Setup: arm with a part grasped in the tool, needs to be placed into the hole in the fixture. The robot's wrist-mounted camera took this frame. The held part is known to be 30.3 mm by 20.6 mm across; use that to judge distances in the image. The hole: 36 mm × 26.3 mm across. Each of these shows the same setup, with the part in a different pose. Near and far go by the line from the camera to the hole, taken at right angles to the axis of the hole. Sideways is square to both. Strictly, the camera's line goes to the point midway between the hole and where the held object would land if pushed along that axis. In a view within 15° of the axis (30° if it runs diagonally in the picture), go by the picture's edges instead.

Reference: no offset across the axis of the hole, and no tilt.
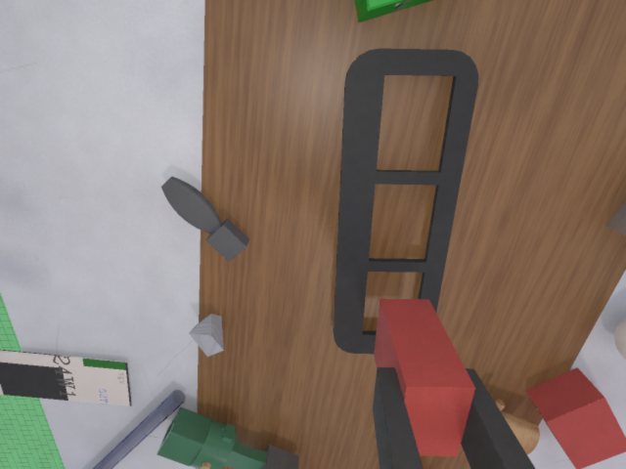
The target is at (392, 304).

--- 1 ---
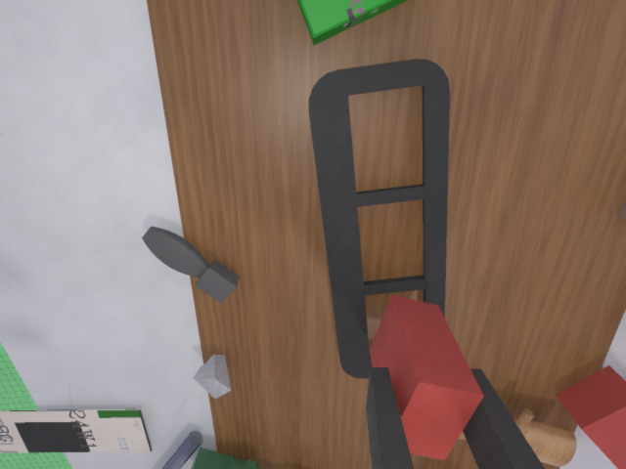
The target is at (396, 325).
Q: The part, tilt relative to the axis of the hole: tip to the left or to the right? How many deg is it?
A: 1.5 degrees right
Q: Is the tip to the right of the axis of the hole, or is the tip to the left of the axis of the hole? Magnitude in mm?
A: 2 mm right
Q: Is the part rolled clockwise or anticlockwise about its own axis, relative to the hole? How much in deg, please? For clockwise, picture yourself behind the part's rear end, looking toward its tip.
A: 21.4 degrees clockwise
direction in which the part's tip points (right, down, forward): [0.03, -0.40, 0.92]

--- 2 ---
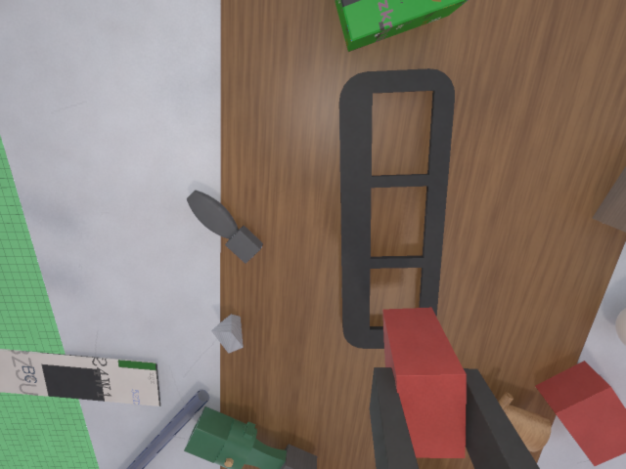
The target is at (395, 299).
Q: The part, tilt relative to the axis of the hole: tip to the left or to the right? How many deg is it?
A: 0.9 degrees right
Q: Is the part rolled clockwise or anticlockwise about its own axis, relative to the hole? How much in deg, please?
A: 3.0 degrees anticlockwise
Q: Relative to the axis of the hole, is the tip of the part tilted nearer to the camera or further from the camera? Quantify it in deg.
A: 6.2 degrees further
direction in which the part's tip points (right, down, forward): [0.10, -0.23, 0.97]

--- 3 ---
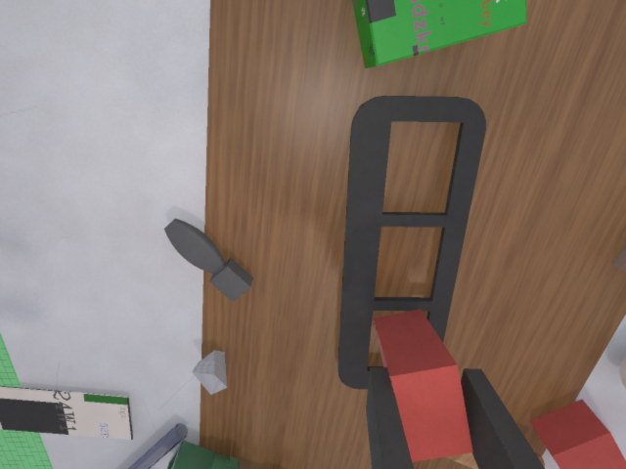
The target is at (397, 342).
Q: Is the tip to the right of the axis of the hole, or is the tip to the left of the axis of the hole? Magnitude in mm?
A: 2 mm right
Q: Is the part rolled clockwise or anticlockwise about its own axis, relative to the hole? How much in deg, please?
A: 13.9 degrees anticlockwise
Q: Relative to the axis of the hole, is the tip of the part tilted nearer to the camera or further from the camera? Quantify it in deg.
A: 14.9 degrees further
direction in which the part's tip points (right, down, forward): [0.05, -0.16, 0.99]

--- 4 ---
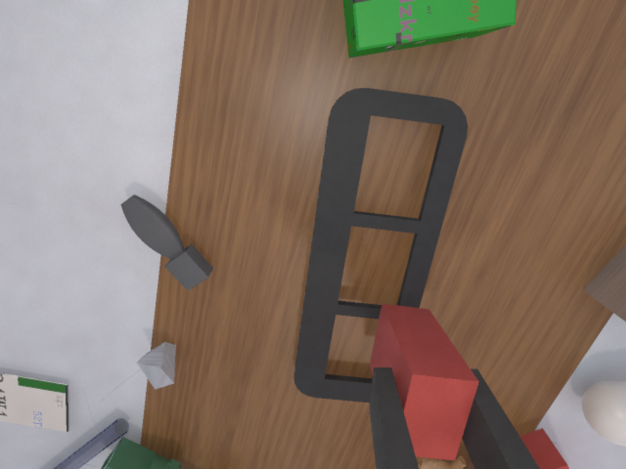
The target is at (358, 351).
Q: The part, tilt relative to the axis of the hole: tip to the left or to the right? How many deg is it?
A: 2.2 degrees left
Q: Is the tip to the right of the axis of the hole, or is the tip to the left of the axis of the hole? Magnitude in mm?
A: 19 mm right
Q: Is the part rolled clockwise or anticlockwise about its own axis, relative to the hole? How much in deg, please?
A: 0.6 degrees clockwise
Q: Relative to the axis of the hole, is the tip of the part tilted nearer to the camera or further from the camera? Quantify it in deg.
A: 5.9 degrees further
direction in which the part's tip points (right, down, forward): [-0.01, -0.27, 0.96]
